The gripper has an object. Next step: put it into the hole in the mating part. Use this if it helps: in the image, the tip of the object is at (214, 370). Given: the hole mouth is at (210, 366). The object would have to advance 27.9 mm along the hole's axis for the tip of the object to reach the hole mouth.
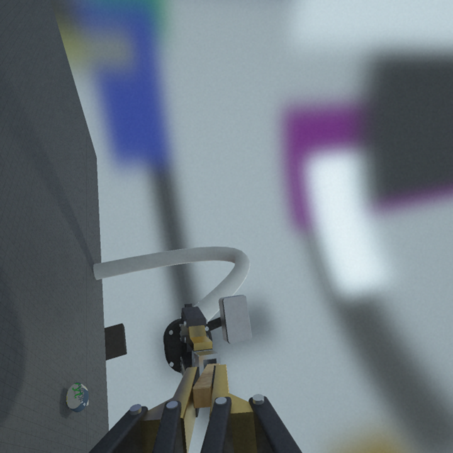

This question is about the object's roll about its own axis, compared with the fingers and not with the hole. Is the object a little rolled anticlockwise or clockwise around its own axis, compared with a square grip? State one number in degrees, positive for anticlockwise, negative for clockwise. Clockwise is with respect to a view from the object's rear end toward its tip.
0
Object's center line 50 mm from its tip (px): (204, 392)
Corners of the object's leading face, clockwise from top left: (208, 364), (219, 363), (219, 376), (208, 377)
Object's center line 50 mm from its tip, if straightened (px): (235, 388)
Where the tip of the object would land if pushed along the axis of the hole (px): (206, 364)
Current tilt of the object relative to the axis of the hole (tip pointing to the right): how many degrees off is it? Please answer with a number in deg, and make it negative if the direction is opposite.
+17
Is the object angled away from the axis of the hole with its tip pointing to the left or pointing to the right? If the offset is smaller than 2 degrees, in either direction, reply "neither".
Right
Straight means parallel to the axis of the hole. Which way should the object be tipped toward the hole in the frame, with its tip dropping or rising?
dropping
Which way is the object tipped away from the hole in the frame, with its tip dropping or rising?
rising
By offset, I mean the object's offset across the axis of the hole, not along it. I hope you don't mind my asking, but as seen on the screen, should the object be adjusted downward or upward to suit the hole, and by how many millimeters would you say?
Downward, 1.8 mm
